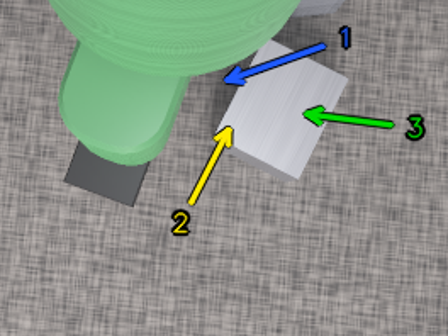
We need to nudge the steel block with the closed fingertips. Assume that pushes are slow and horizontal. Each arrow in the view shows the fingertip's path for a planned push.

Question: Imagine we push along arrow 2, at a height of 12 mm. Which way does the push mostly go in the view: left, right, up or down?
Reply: up

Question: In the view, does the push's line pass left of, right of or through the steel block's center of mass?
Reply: Left of it

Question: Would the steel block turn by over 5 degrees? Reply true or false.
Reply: true
